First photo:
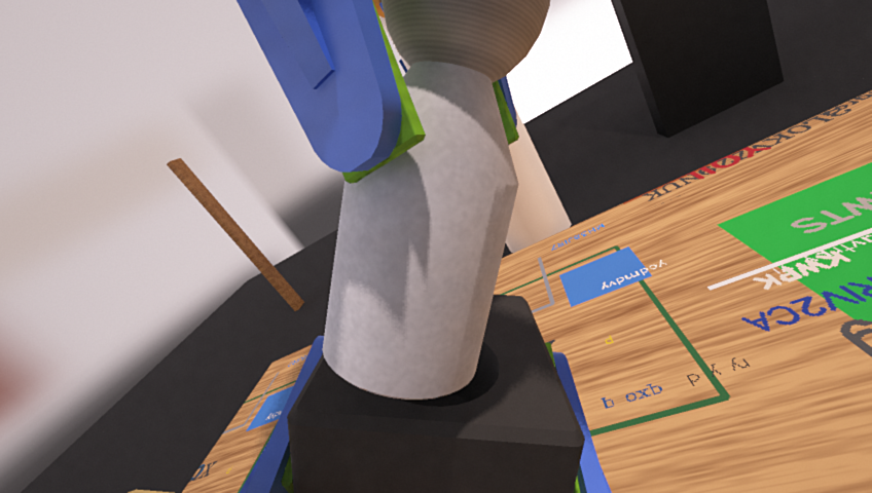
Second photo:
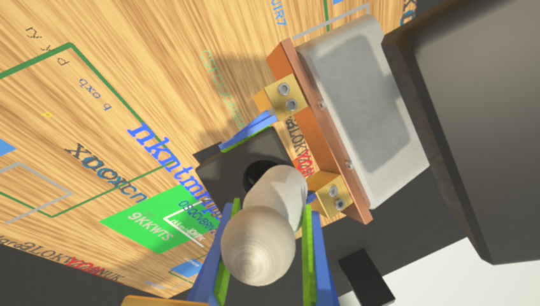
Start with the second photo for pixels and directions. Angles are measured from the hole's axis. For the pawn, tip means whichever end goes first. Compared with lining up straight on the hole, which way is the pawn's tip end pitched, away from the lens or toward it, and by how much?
Away from the lens, 3°
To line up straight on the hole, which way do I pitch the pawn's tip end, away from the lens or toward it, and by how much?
Toward the lens, 3°
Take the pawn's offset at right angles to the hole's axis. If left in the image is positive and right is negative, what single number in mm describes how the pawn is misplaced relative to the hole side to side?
-8.6 mm
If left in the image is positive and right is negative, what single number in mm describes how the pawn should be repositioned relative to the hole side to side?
+8.6 mm
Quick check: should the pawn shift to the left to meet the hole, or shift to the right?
It should shift to the left.
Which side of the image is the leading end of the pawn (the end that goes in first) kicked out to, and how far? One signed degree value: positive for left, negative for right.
-9°
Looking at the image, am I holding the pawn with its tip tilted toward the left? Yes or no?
No
